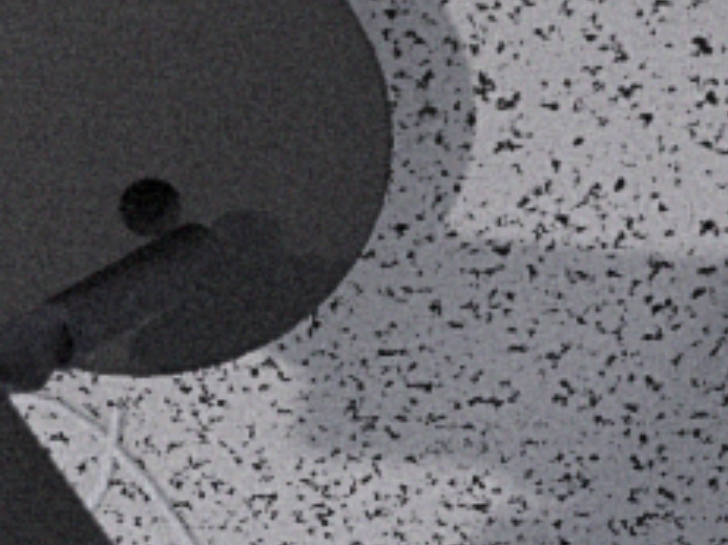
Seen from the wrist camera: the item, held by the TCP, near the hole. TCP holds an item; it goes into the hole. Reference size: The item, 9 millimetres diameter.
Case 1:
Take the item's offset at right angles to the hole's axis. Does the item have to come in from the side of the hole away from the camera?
Yes
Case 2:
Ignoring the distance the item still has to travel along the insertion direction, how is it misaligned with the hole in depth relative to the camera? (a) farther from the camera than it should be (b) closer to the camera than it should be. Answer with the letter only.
a
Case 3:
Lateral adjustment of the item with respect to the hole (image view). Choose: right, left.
Left
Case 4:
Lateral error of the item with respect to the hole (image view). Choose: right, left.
Right
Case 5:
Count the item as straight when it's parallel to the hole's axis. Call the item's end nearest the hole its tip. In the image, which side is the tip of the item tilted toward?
Right
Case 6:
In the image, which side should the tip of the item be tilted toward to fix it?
Left
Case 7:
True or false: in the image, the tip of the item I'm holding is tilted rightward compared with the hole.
True
